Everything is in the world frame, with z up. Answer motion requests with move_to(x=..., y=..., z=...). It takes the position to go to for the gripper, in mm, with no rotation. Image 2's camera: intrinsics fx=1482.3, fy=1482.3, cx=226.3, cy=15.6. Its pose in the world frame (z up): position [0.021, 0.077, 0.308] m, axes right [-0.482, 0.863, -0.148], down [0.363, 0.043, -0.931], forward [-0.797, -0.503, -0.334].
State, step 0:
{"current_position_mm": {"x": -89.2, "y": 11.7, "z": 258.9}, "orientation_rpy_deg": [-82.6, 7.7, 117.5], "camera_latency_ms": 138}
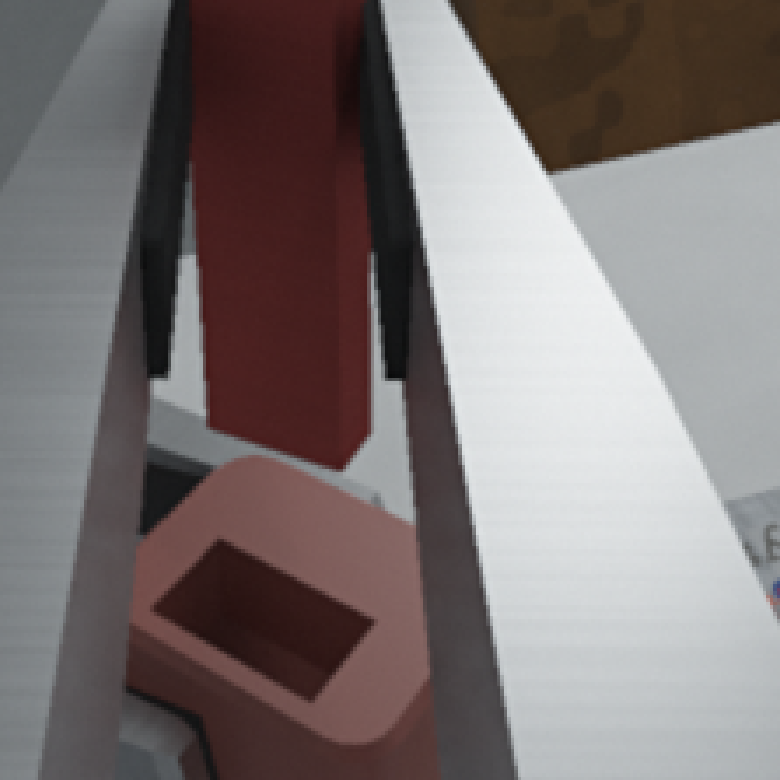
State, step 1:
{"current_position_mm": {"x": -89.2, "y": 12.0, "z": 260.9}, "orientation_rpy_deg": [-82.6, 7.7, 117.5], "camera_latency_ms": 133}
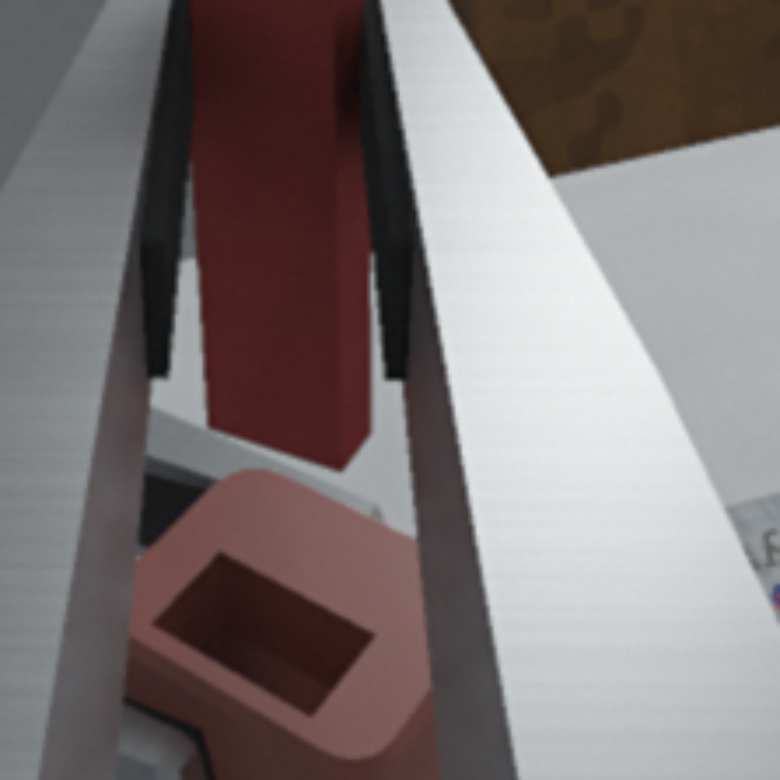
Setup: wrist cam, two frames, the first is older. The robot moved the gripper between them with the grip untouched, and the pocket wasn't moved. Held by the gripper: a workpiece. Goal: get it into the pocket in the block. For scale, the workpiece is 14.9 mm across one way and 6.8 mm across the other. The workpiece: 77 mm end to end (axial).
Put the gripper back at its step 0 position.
move_to(x=-89.2, y=11.7, z=258.9)
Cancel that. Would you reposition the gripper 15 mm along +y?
move_to(x=-89.2, y=27.0, z=260.9)
